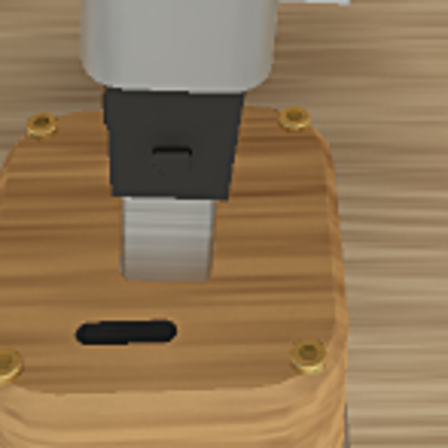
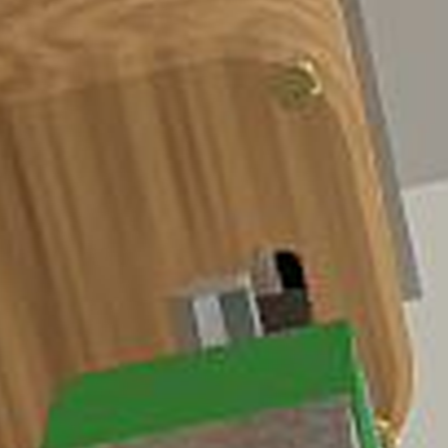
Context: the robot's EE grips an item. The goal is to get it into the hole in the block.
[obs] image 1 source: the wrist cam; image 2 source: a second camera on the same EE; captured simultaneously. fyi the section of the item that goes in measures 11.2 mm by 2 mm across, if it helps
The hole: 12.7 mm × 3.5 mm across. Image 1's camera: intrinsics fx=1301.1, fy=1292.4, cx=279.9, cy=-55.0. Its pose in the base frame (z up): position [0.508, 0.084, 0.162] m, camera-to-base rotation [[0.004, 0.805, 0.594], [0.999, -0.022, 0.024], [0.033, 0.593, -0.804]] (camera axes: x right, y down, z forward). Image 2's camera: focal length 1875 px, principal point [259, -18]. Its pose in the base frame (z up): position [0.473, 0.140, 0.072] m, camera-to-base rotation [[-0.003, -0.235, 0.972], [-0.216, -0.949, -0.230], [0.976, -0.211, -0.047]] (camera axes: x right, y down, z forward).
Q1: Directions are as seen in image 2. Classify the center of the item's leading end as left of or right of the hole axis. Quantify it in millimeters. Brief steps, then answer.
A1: Leading end at [273, 301], hole at [293, 310]
Gap along the axis ≈ 9.6 mm
Pushed straight in, it lands at [272, 261]
Its miss has a component of 19.1 px left
Scale that way ≈ 10.32 px/mm
Offset = 19.1 / 10.32 = 1.9 mm
=> 1.9 mm left
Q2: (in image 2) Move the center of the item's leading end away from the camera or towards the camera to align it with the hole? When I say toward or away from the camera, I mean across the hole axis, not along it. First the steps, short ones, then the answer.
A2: Image 2: leading end at [273, 301], hole at [293, 310]
Image 1: leading end at [165, 275], hole at [126, 332]
Let g be the gap along the axis, d the offset away from image 2's camera, and s the offset to the right in image 2
s ≈ -1.9 mm
In image 2 it looks -0.9 mm out along the axis: 0.4 g + 0.92 d + 0.01 s = -0.9
In image 1 it looks 5.9 mm out along the axis: 0.61 g + 0.26 d - 0.75 s = 5.9
Solving: g = 9.5 mm, d = -5.1 mm
=> Away
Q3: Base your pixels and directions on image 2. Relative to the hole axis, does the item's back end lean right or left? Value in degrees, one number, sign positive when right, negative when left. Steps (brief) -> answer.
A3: Leading end at [273, 301]
10 mm back along its center line: [272, 338]
If it were straight, that would be at [275, 347]
The difference has a component of 2.3 px left
At about 11.58 px/mm, that's 2.3 / 11.58 = 0.2 mm
Its back end leans asin(0.2 / 10) = 1° that way, so its leading end points right
=> -1
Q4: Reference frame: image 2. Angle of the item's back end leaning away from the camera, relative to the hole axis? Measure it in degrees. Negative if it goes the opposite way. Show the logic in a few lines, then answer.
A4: If it were straight, the item would be seen about 23° from end-on
It's seen about 18° from end-on
Its back end leans 23 - 18 = 5° towards the camera, so its leading end points away from the camera
=> -5
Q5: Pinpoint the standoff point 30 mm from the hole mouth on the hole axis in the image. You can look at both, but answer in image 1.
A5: [106, 164]
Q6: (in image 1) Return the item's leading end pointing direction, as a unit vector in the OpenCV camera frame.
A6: [-0.09, 0.81, 0.59]
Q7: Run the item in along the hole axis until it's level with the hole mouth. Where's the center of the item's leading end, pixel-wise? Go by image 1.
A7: [169, 325]
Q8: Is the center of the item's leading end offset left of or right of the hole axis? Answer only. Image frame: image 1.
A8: Right
